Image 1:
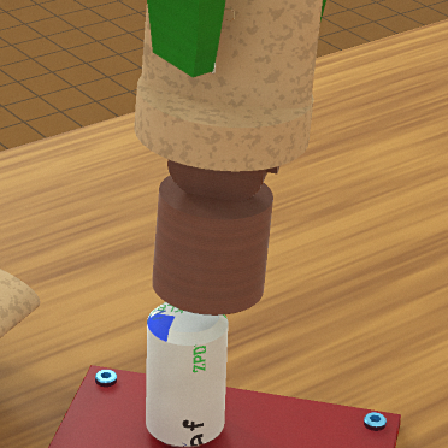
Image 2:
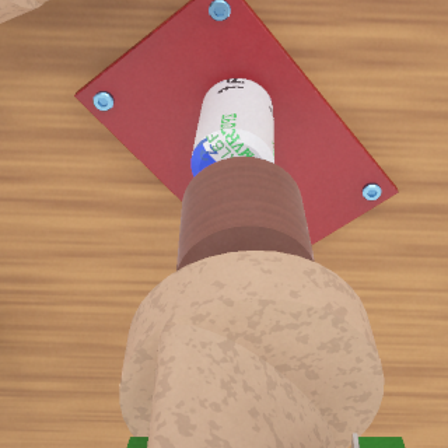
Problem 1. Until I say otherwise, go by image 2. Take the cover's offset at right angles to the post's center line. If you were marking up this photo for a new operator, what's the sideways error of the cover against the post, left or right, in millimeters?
Right, 2.7 mm
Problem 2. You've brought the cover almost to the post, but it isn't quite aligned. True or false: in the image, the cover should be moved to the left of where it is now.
True
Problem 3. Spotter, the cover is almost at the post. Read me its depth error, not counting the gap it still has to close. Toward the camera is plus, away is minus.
-3.6 mm
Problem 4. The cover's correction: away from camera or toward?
Toward the camera.
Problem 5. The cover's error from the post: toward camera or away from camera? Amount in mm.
Away from camera, 3.6 mm.
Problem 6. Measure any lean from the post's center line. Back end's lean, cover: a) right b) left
a
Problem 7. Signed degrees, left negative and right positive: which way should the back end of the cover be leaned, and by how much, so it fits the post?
-4°
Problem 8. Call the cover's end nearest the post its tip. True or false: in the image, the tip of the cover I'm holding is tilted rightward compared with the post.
False
